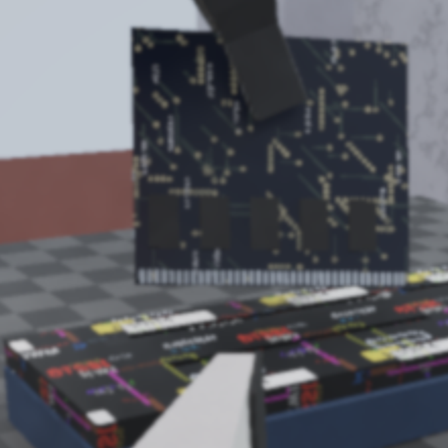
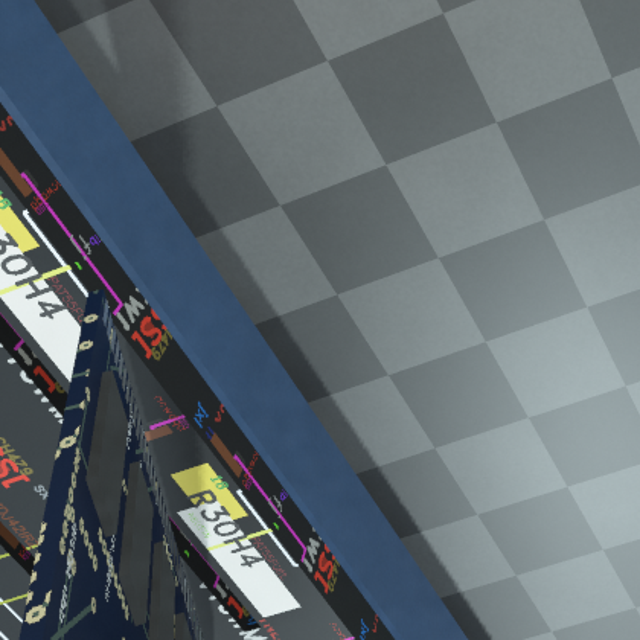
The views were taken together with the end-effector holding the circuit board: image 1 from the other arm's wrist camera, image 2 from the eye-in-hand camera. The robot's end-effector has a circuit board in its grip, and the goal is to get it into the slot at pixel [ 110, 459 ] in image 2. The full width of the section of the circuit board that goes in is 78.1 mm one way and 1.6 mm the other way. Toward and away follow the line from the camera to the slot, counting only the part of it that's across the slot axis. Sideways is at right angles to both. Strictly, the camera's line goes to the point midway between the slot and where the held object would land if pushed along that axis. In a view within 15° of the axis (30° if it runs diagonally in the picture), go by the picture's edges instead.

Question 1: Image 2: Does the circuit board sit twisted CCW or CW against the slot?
It sits twisted 22° CW.
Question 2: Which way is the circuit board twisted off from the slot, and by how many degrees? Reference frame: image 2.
Clockwise, 22°
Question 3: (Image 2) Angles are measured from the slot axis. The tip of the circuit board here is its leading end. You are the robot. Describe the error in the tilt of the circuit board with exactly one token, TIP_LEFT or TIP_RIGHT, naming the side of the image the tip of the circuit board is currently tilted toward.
TIP_LEFT
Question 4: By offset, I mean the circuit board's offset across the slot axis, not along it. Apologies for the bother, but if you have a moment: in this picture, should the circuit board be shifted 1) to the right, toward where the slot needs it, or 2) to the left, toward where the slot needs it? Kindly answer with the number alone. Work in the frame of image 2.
2
